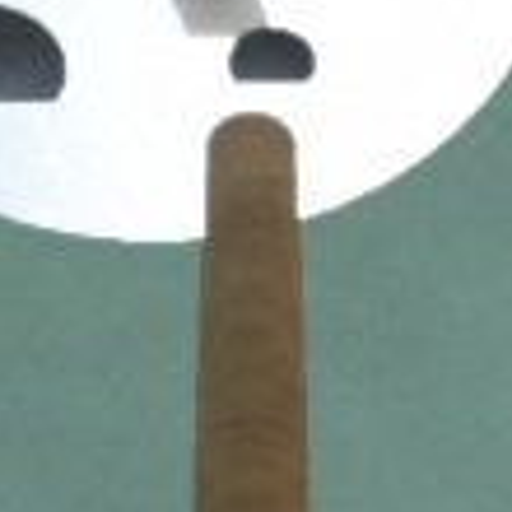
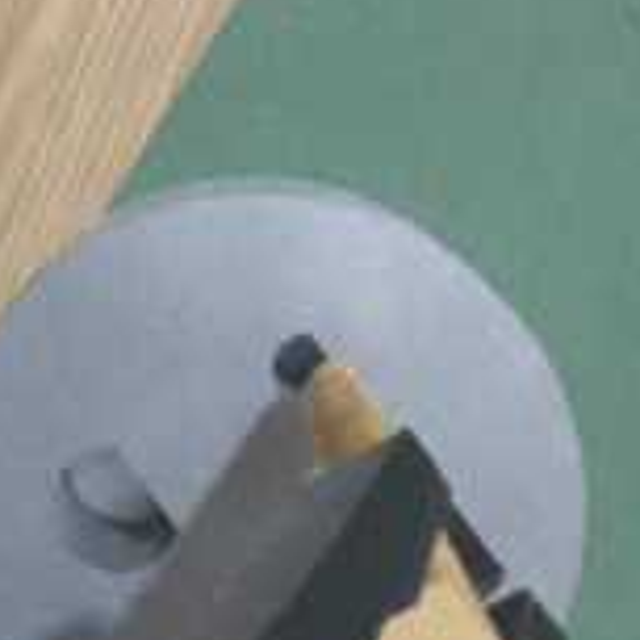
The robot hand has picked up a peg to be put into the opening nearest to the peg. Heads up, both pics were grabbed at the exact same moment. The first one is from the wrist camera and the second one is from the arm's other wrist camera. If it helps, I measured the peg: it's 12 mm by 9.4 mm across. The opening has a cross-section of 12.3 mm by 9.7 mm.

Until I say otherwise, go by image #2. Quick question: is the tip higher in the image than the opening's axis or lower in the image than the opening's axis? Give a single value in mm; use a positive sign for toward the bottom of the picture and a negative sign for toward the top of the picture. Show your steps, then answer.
Tip at [343, 398], opening at [309, 371]
Gap along the axis ≈ 15.3 mm
Pushed straight in, it lands at [334, 375]
Its miss has a component of 5.4 px toward the bottom of the picture
Scale that way ≈ 6.3 px/mm
Offset = 5.4 / 6.3 = 0.9 mm
=> 0.9
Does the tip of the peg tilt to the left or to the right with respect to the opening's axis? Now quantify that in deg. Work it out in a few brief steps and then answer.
Tip at [343, 398]
50 mm back along its center line: [385, 501]
If it were straight, that would be at [385, 501]
The difference has a component of 0.0 px to the left
At about 8.92 px/mm, that's 0.0 / 8.92 = 0.0 mm
Its rear end leans asin(0.0 / 50) = 0° that way
=> 0 deg
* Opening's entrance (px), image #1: [272, 63]
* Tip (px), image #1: [251, 147]
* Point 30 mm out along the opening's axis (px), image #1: [274, 202]
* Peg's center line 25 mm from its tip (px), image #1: [251, 275]
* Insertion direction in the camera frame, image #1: [0.00, -0.79, 0.61]
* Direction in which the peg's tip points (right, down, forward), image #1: [0.00, -0.79, 0.61]
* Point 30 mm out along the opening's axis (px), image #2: [325, 419]
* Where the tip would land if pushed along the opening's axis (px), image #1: [251, 80]
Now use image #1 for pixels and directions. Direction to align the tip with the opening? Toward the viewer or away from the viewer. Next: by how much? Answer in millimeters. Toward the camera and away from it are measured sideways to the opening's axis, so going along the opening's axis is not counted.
2.7 mm toward
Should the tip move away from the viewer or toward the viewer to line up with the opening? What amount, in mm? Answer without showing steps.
2.7 mm toward
